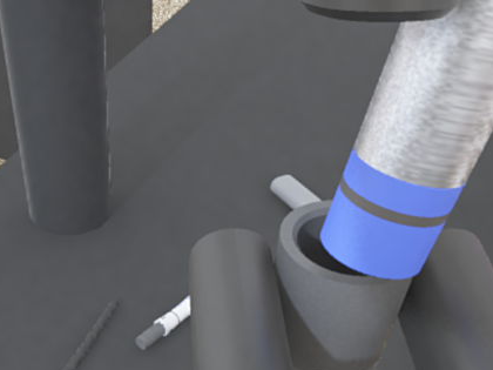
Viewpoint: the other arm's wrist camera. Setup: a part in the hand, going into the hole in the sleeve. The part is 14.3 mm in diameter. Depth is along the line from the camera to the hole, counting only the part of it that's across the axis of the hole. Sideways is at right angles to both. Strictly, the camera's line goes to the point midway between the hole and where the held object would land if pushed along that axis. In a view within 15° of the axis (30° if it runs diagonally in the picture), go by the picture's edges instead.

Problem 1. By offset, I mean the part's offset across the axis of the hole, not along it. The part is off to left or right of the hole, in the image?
Right
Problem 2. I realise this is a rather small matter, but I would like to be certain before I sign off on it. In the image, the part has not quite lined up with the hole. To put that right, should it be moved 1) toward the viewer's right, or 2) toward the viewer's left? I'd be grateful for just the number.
2
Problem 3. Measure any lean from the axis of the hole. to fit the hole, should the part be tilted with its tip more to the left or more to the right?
right
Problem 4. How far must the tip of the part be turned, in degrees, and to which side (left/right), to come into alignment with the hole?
6 degrees, right
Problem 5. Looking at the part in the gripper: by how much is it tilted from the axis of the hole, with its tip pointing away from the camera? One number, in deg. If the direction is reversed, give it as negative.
-9
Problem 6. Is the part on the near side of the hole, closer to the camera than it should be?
Yes
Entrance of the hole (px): (348, 239)
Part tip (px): (369, 250)
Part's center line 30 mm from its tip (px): (468, 29)
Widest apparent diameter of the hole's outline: 105 px
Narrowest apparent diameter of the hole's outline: 60 px
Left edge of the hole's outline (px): (299, 227)
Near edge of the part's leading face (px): (363, 275)
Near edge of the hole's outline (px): (338, 269)
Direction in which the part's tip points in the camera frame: [-0.16, 0.79, 0.59]
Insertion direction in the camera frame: [0.00, 0.74, 0.68]
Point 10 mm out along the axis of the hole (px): (364, 184)
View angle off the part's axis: 63°
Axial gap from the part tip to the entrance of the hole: 0.0036 m
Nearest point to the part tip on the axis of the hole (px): (353, 220)
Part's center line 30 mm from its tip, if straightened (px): (437, 35)
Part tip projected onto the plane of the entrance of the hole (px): (363, 269)
